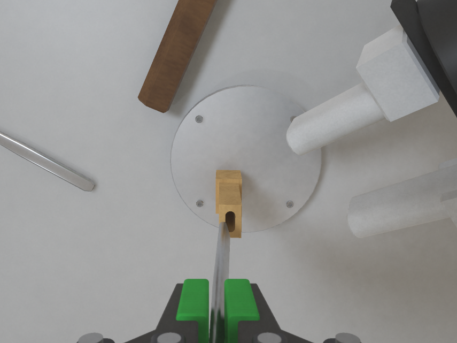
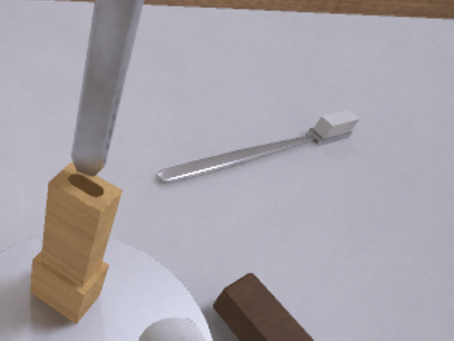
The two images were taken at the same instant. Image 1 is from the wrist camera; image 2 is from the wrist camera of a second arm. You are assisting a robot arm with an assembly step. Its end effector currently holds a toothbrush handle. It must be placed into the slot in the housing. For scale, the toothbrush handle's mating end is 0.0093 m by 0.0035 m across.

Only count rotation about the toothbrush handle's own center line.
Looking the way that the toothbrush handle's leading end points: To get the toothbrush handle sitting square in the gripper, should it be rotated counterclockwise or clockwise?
clockwise
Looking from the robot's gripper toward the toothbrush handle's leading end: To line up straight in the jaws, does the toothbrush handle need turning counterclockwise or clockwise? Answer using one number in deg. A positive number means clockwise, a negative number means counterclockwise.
16
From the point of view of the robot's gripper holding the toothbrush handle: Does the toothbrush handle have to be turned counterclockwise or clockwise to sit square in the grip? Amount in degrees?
clockwise, 16°
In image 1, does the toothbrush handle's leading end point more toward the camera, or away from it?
away
